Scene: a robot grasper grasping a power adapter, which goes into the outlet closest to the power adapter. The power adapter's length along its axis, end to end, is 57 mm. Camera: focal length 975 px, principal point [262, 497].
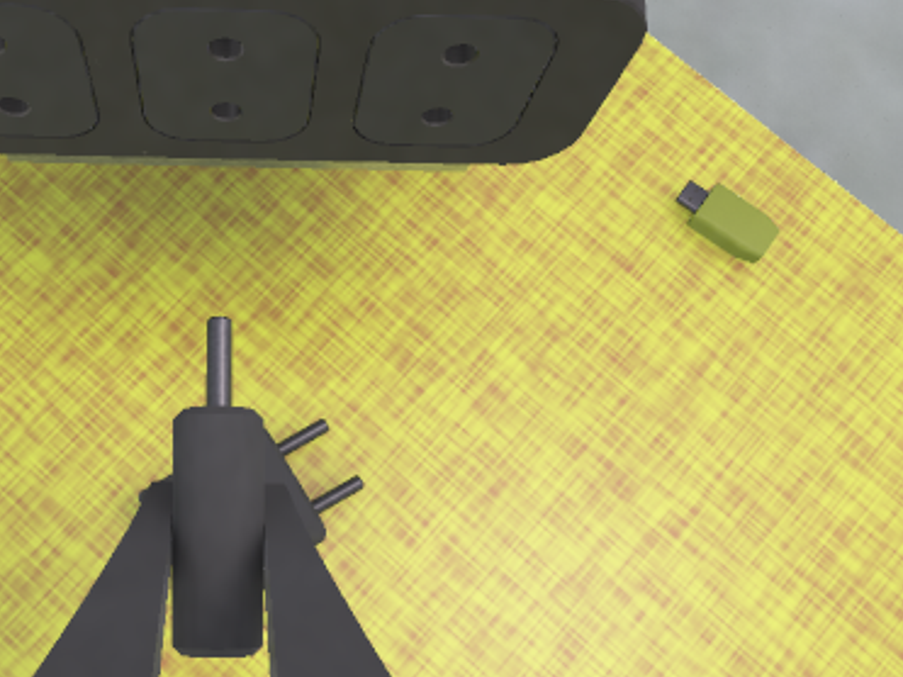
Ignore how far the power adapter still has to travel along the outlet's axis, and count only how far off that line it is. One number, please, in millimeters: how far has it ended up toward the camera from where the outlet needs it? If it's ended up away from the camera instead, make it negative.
-7.4 mm
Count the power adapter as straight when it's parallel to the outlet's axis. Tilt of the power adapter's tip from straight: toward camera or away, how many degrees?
Toward, 7°
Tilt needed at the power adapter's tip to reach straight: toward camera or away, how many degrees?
Away, 7°
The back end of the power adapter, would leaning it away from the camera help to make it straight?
No
